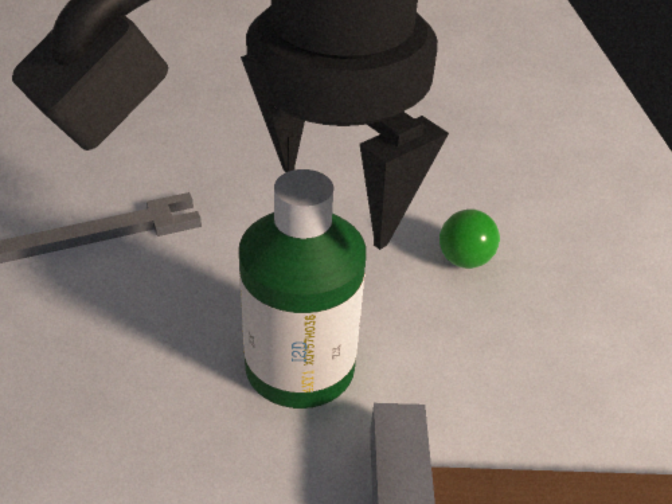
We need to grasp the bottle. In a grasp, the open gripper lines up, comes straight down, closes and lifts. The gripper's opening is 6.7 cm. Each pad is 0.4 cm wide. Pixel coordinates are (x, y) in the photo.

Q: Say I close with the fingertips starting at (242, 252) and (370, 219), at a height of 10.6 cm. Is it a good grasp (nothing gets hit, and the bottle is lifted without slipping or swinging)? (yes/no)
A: yes
